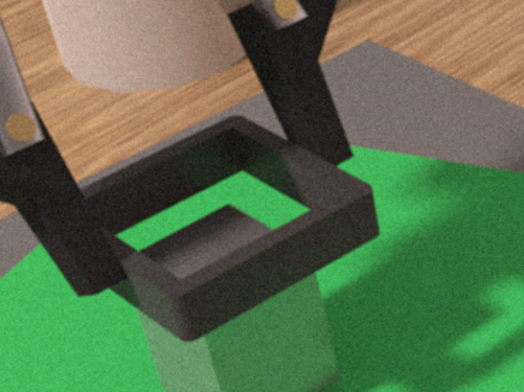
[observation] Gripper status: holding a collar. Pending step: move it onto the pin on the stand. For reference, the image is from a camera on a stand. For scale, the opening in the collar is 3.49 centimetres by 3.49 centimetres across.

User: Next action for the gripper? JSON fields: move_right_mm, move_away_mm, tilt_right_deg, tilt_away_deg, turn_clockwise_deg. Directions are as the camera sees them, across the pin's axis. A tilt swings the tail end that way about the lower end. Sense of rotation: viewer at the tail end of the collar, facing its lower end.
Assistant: {"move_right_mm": -1.3, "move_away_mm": -0.4, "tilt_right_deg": -1, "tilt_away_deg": 0, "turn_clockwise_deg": 0}
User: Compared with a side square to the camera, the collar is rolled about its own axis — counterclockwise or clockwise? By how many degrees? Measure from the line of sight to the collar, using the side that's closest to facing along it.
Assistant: 27° counterclockwise
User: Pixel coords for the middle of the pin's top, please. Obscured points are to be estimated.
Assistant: (213, 247)
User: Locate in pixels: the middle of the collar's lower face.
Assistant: (220, 243)
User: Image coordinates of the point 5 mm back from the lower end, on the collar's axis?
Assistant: (214, 220)
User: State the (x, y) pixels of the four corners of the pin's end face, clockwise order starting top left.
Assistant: (134, 252), (227, 203), (293, 242), (198, 295)
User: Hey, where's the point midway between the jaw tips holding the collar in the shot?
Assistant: (221, 224)
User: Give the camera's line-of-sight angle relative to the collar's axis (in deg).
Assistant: 58
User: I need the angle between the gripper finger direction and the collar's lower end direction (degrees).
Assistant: 28
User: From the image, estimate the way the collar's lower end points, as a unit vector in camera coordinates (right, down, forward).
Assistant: [0.06, 0.77, 0.63]
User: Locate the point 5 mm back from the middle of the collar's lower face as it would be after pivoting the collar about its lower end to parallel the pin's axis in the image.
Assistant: (213, 220)
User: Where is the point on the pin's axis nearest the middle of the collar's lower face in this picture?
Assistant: (213, 245)
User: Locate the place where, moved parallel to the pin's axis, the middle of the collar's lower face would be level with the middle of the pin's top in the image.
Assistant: (220, 245)
